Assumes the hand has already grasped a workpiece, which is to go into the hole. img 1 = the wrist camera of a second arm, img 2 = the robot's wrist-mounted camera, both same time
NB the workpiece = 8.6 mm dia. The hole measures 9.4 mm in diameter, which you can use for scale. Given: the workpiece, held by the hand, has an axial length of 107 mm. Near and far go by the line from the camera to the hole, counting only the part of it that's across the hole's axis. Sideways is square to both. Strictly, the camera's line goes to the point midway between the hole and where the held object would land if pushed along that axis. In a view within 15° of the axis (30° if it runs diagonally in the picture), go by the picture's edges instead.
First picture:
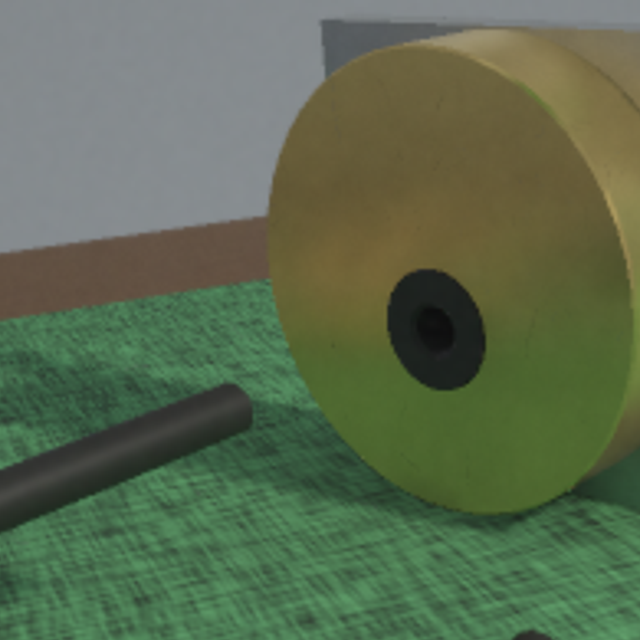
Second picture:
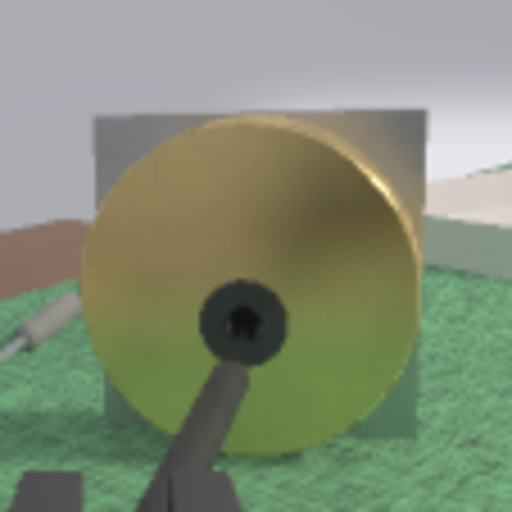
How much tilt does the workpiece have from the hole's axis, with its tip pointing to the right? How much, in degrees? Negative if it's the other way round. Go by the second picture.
0
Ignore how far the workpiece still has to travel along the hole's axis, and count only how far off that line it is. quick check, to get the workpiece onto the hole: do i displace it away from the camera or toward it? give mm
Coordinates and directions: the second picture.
away from the camera, 4.8 mm
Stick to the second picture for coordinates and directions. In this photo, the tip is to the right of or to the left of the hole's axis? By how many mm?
3.1 mm right
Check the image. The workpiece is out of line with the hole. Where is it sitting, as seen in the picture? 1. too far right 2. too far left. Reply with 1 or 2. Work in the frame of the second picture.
1
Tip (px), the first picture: (234, 407)
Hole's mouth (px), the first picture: (432, 331)
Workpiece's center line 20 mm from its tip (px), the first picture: (140, 445)
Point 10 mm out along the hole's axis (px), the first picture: (398, 345)
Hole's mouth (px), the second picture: (242, 325)
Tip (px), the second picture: (229, 379)
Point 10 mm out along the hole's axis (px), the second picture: (237, 334)
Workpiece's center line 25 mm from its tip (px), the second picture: (210, 418)
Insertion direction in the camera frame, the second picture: [0.25, -0.26, 0.93]
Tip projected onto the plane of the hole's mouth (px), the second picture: (261, 314)
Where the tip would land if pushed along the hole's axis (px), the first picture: (451, 320)
